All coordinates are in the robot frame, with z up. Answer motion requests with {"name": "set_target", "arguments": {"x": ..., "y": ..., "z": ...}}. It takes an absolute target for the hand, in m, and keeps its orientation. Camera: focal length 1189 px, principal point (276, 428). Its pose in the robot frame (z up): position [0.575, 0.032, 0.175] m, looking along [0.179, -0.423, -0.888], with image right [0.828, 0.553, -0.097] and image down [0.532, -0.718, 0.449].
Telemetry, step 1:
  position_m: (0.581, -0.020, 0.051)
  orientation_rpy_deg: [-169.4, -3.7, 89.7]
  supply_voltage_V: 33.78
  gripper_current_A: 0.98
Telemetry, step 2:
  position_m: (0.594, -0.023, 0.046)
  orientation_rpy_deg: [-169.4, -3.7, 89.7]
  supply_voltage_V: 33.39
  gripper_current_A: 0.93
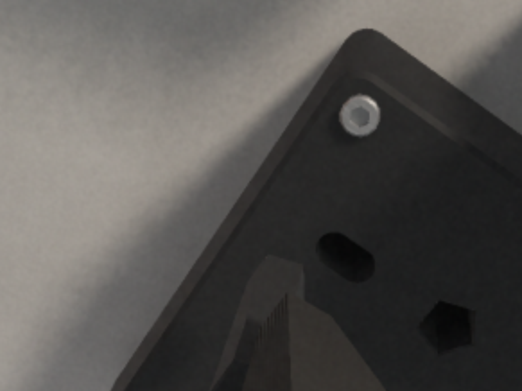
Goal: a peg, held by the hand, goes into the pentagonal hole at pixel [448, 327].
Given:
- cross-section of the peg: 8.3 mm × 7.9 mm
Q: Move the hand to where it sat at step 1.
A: {"name": "set_target", "arguments": {"x": 0.581, "y": -0.020, "z": 0.051}}

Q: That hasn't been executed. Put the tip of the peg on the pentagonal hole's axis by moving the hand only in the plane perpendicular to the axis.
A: {"name": "set_target", "arguments": {"x": 0.621, "y": -0.019, "z": 0.046}}

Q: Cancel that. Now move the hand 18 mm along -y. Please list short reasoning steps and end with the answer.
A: Now at (0.594, -0.023, 0.046)
Move by (0.000, -0.018, 0.000)
x: 0.594 + 0.000 = 0.594
y: -0.023 - 0.018 = -0.041
z: 0.046 + 0.000 = 0.046
=> {"name": "set_target", "arguments": {"x": 0.594, "y": -0.041, "z": 0.046}}
